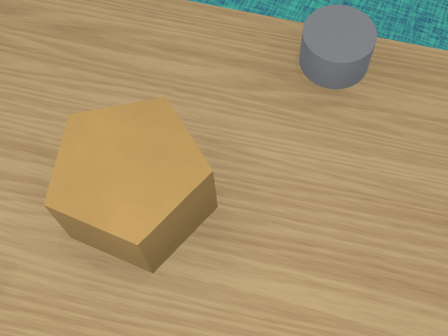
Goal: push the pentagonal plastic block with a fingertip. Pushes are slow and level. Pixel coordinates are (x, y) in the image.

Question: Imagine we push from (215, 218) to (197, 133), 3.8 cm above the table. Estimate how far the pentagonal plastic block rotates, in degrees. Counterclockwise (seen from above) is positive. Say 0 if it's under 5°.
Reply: 36
